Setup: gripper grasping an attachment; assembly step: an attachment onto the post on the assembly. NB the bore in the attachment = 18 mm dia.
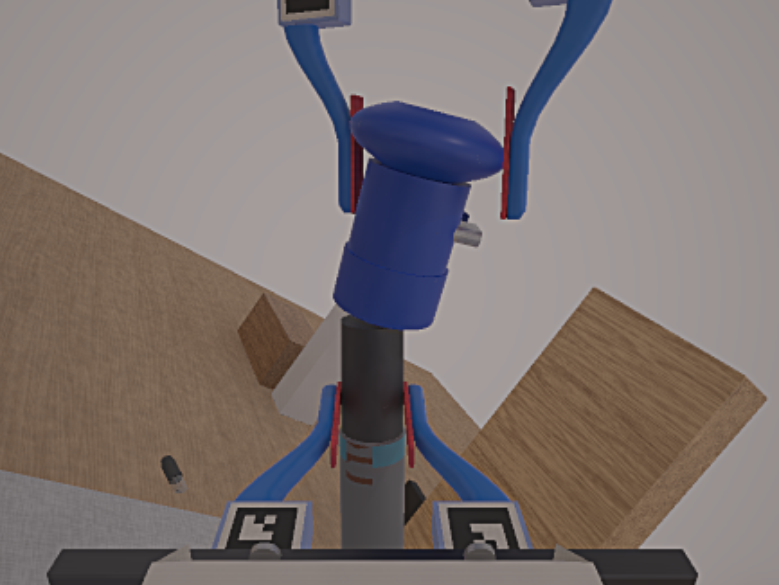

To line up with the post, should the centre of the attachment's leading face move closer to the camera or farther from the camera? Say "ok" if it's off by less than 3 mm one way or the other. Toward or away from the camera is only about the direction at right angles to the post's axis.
ok
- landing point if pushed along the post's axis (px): (383,321)
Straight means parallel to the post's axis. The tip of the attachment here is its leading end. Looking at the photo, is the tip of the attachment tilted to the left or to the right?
To the left.
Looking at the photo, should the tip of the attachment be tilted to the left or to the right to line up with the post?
To the right.
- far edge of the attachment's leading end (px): (383,291)
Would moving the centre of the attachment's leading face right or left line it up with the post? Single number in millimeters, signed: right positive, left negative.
-3
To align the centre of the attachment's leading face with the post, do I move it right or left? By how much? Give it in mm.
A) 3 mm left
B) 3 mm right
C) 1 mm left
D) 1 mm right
A
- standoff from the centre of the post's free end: 4 mm
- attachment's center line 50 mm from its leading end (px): (434,117)
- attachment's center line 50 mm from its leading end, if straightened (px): (383,111)
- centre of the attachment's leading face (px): (383,307)
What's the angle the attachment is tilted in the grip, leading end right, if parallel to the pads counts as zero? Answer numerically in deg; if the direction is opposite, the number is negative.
-15
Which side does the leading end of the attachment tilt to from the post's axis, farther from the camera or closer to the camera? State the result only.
farther
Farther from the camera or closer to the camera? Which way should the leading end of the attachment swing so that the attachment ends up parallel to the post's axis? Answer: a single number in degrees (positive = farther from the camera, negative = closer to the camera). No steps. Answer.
-6
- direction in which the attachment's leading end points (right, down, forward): [-0.24, 0.92, 0.31]
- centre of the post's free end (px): (372,320)
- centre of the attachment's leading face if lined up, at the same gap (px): (372,306)
